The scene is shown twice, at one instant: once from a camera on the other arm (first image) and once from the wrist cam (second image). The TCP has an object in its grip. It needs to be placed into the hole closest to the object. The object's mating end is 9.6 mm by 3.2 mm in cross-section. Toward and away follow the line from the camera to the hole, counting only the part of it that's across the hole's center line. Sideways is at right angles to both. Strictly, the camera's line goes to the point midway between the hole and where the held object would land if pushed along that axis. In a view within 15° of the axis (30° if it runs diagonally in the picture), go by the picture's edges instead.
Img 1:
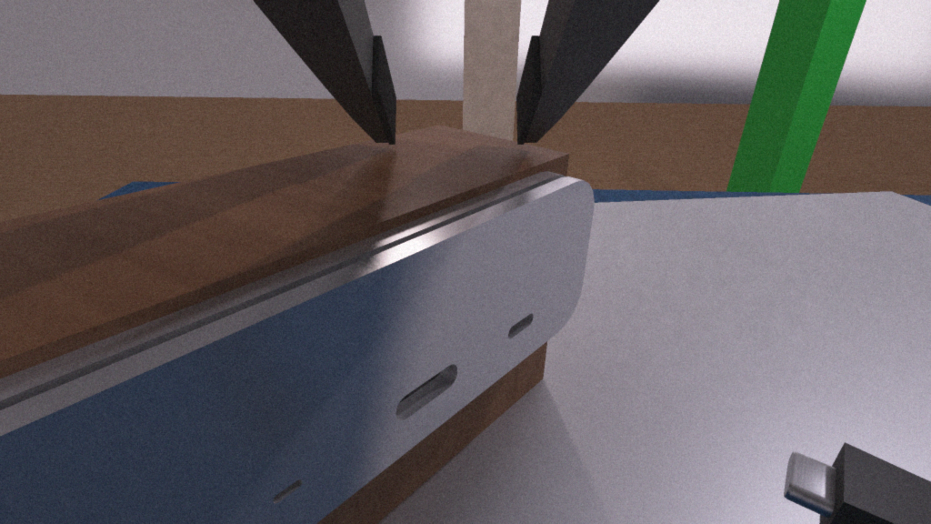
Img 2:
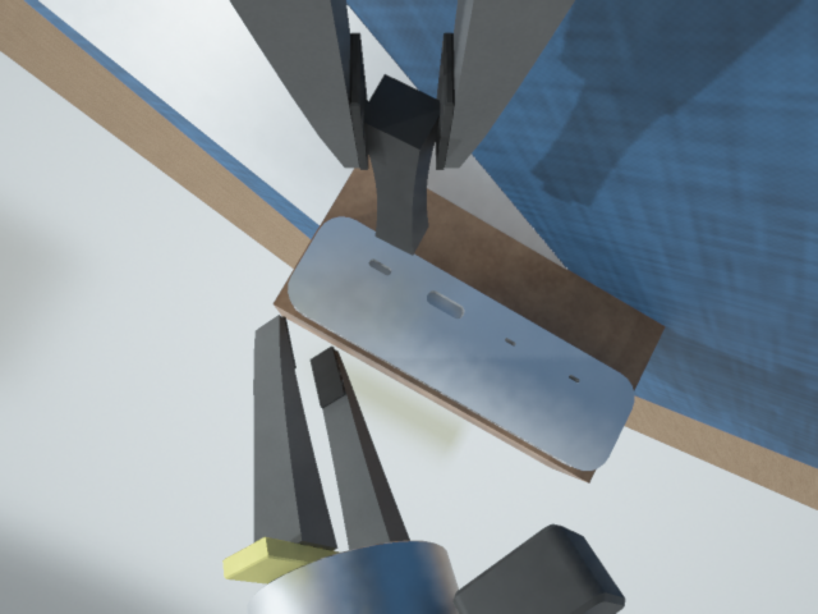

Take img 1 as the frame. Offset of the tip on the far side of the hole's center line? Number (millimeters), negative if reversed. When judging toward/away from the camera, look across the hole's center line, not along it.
-1.6
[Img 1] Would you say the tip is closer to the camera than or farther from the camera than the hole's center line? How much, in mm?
closer, 1.6 mm
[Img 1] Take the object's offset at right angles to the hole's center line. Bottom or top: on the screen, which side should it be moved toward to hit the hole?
top
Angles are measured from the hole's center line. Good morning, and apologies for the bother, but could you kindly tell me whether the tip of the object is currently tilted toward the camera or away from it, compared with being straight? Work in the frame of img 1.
Toward
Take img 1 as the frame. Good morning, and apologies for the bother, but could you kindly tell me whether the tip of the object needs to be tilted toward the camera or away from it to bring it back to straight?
Away
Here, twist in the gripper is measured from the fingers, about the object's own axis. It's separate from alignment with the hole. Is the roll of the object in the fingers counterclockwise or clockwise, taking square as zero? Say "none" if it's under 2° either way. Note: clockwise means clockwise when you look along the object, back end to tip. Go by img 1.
clockwise
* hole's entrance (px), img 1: [521, 325]
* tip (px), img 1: [788, 473]
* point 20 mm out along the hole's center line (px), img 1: [597, 364]
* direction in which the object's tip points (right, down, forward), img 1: [-0.81, -0.28, 0.51]
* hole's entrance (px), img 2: [380, 267]
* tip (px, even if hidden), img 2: [402, 237]
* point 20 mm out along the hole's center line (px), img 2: [384, 257]
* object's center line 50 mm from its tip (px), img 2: [402, 172]
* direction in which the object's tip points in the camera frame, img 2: [0.00, 0.18, 0.98]
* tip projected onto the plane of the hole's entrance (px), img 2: [385, 269]
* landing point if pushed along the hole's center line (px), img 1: [514, 331]
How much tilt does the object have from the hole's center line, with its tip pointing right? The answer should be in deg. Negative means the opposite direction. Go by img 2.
7
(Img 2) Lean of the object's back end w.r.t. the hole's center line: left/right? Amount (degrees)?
left, 7°
